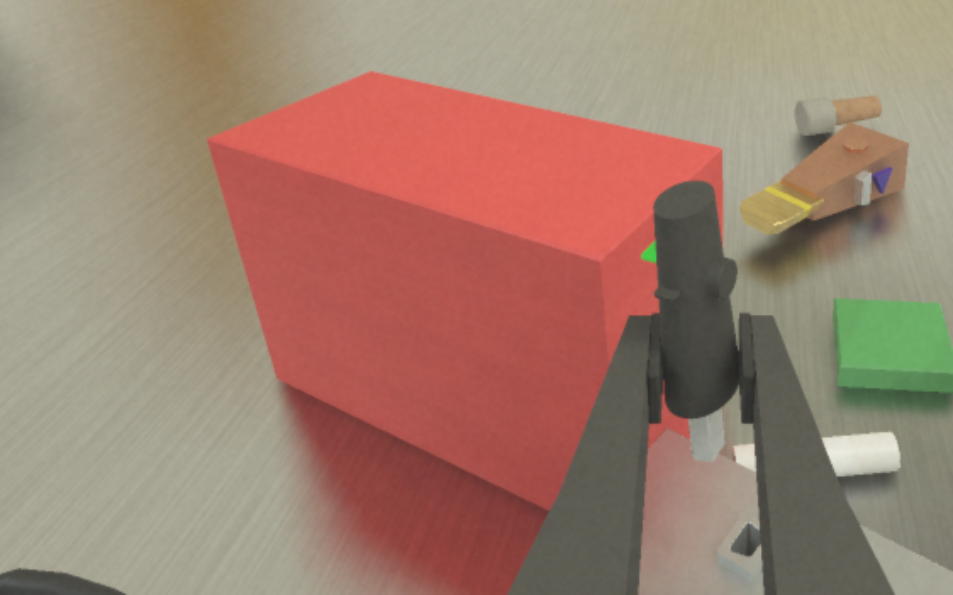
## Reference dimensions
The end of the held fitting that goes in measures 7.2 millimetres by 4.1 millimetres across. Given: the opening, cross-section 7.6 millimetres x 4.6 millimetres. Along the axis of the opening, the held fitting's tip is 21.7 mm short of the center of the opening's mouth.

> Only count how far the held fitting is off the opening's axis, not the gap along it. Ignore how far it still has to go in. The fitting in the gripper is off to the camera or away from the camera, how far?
Away from the camera, 2.7 mm.
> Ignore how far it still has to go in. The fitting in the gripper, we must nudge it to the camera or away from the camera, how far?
To the camera, 2.7 mm.
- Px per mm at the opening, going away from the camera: 4.5
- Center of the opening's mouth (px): [748, 540]
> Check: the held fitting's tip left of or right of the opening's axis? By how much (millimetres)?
Left, 7.5 mm
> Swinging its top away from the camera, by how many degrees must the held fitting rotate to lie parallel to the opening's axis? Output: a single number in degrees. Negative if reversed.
1
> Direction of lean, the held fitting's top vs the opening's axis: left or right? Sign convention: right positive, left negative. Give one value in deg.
-4
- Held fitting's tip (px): [710, 449]
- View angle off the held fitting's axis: 43 degrees
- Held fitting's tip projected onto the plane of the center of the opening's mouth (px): [711, 528]
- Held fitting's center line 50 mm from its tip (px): [687, 232]
